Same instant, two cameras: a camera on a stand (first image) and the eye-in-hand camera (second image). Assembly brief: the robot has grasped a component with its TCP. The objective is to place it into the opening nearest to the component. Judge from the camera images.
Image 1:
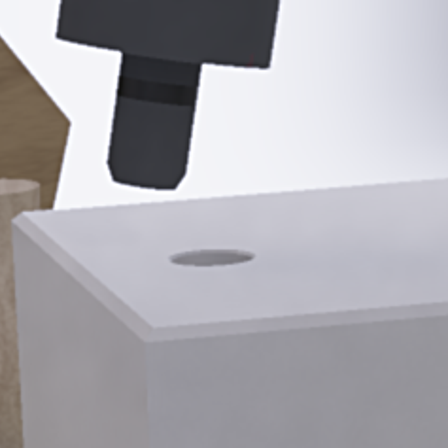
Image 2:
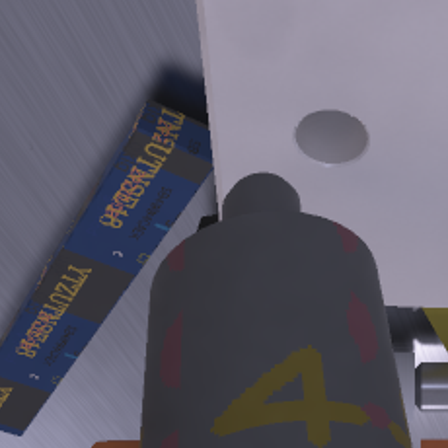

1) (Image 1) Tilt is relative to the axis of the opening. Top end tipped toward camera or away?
away
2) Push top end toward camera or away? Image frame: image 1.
toward
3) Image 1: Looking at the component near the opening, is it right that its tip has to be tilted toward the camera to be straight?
No
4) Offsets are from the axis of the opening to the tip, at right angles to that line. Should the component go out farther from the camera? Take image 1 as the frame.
Yes
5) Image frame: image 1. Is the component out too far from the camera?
No
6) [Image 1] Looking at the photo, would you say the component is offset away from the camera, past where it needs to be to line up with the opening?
No
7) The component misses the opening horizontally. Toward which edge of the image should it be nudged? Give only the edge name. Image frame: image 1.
right
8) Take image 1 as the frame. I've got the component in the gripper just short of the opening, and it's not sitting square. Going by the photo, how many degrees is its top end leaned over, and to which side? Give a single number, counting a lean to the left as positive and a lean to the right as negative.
-10°
